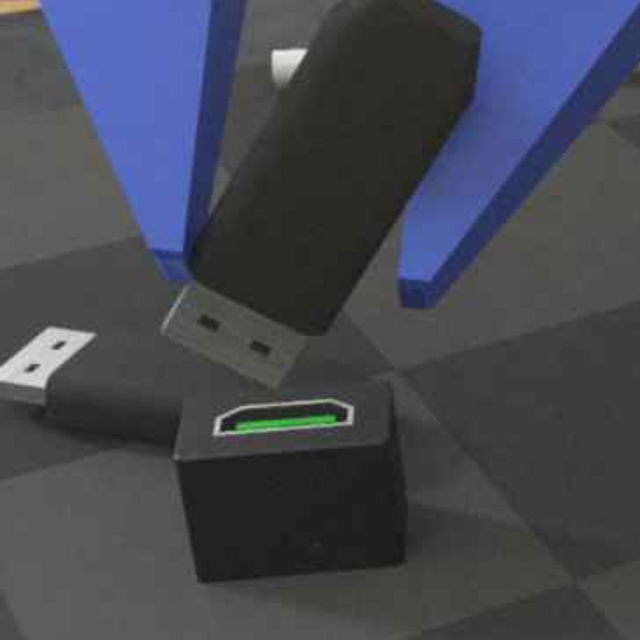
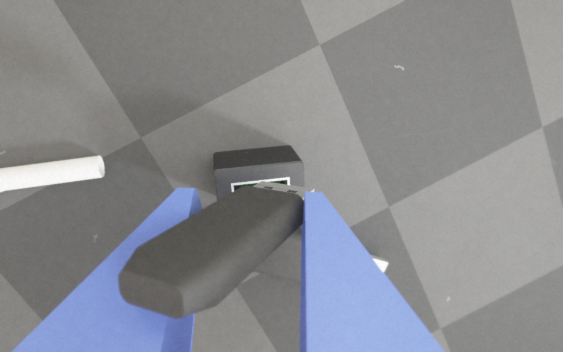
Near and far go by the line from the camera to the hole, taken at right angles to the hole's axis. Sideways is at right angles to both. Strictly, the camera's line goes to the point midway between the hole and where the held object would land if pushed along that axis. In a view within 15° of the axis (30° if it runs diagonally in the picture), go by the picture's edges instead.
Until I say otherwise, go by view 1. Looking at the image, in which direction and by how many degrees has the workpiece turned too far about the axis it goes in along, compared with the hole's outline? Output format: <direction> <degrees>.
clockwise 3.1
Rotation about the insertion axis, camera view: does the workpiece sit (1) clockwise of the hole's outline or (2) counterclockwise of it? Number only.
1
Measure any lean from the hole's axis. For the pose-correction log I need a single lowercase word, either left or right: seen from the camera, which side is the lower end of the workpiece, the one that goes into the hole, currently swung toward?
left
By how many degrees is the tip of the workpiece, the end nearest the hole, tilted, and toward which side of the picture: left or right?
33.2° to the left
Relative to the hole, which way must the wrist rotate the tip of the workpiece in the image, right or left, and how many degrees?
Right, 33.2 degrees
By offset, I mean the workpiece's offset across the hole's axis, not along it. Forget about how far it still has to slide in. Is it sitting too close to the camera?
Yes
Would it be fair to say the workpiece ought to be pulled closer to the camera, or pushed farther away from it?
pushed
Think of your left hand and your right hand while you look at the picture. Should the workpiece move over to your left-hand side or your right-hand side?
It should move over to the right-hand side.
